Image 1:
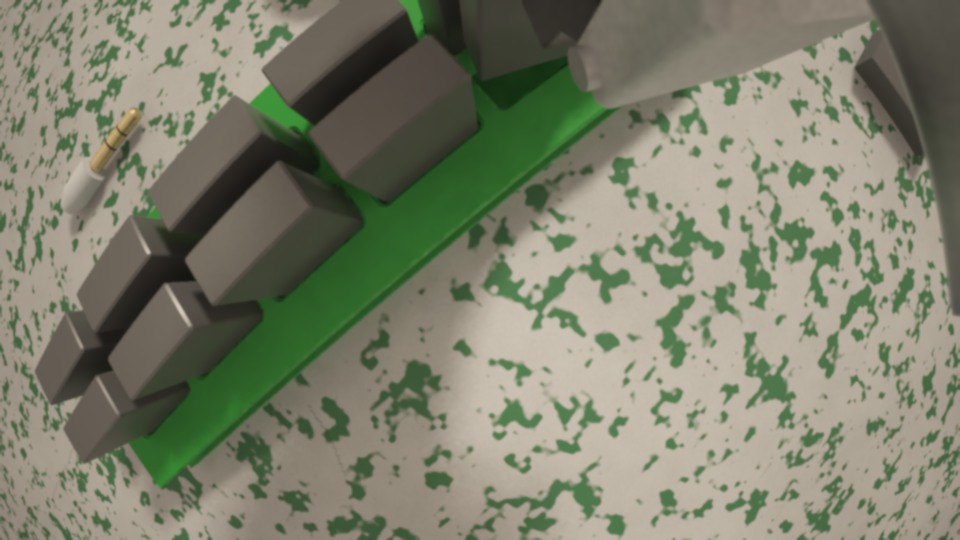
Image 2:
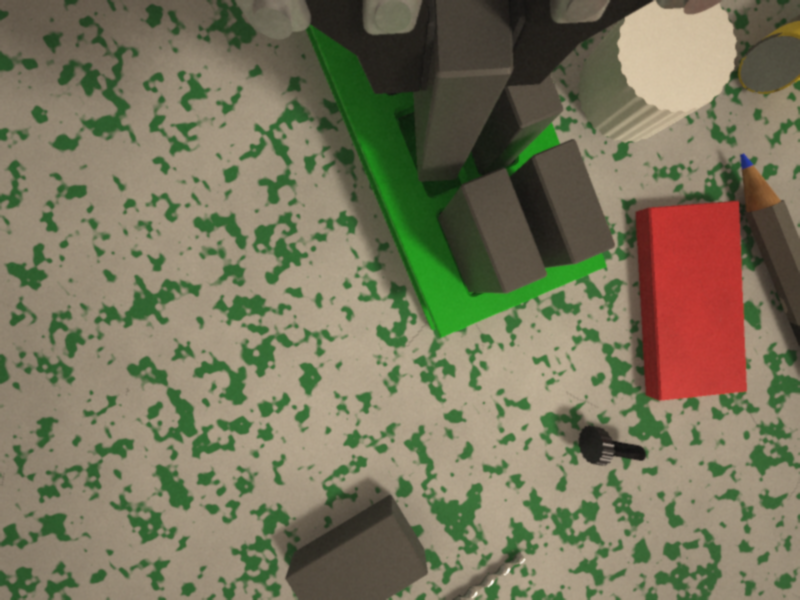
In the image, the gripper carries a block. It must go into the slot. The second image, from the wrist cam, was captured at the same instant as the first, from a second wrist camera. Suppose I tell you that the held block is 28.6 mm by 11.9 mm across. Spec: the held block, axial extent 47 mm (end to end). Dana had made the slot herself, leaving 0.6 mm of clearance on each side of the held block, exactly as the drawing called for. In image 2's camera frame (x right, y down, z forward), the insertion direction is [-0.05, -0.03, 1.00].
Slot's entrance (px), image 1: [531, 55]
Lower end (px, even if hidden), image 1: [531, 41]
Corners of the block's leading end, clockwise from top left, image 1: [465, 39], [577, 8], [595, 46], [482, 79]
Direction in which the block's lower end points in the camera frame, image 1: [0.00, -0.05, 1.00]
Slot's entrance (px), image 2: [431, 147]
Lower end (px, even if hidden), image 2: [435, 133]
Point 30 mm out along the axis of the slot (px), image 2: [451, 84]
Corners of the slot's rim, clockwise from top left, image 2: [395, 111], [432, 96], [466, 182], [430, 197]
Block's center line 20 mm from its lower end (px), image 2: [444, 90]
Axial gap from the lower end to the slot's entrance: 7.6 mm
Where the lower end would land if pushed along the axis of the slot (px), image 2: [431, 145]
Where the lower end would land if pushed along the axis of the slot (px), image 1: [529, 56]
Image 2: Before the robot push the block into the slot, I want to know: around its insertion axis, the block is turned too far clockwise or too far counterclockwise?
Too far clockwise
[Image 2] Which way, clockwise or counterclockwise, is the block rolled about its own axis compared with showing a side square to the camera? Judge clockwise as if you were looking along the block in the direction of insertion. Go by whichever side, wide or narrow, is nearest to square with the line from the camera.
Counterclockwise
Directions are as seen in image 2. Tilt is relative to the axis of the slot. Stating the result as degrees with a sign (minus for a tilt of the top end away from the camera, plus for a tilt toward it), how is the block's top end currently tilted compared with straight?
+1.7°
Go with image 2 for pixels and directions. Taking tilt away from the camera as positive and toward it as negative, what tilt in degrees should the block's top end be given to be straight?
+1.7°
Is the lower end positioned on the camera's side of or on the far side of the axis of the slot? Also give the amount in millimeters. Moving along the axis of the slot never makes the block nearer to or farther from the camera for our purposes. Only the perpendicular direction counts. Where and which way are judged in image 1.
Camera's side, 0.3 mm
